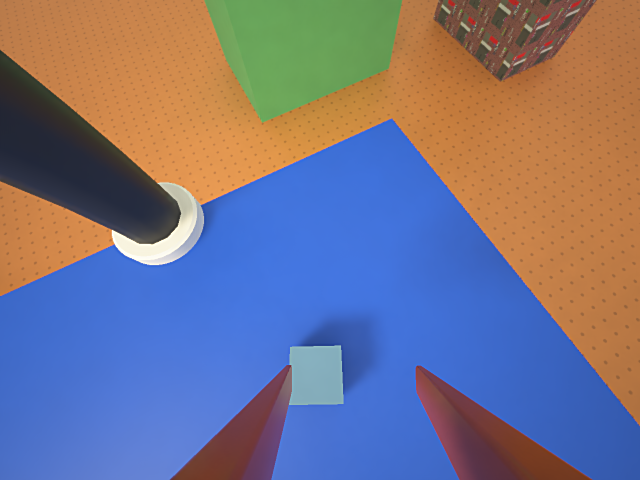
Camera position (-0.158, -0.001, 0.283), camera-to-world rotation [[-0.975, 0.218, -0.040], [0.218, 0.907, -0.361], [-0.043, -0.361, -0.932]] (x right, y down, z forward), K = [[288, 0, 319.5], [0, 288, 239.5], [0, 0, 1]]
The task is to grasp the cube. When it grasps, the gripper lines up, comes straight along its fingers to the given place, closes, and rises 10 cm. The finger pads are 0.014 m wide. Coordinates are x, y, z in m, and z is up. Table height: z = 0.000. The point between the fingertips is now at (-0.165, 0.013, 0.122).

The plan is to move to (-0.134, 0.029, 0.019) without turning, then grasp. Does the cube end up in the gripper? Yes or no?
Yes

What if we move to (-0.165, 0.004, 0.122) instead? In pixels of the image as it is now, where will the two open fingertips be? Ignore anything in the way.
(288, 358) and (409, 359)

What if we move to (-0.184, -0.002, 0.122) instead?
(320, 338) and (439, 338)
